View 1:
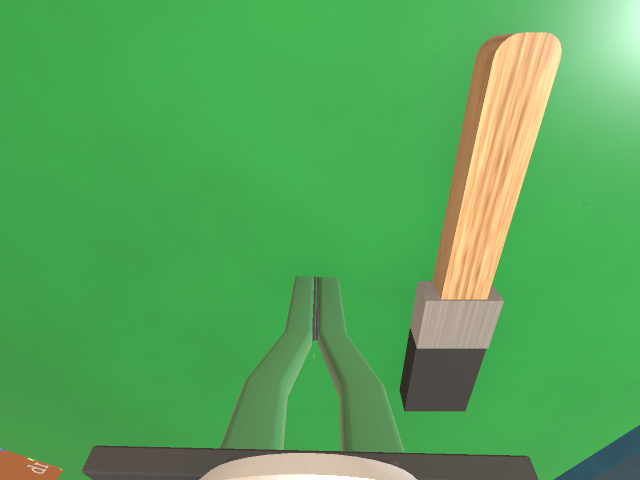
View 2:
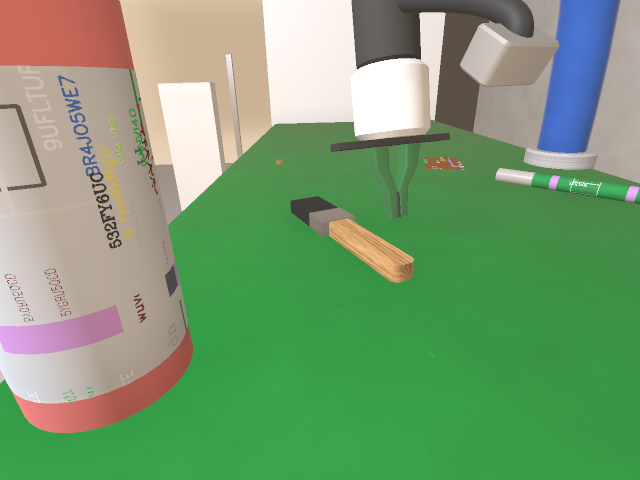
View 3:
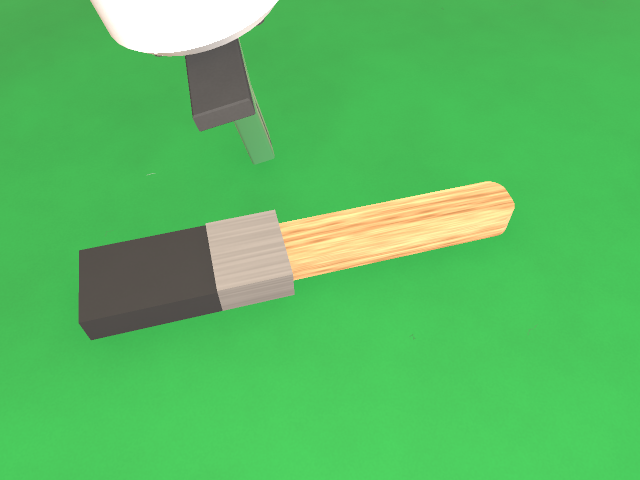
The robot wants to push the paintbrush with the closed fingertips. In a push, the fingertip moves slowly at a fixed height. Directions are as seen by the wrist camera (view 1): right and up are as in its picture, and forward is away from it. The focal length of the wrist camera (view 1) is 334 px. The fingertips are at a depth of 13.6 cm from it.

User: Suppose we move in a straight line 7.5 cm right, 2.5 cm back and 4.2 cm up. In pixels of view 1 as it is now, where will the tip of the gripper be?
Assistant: (540, 167)

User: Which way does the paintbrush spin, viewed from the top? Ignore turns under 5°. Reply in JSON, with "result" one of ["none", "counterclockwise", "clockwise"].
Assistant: {"result": "clockwise"}
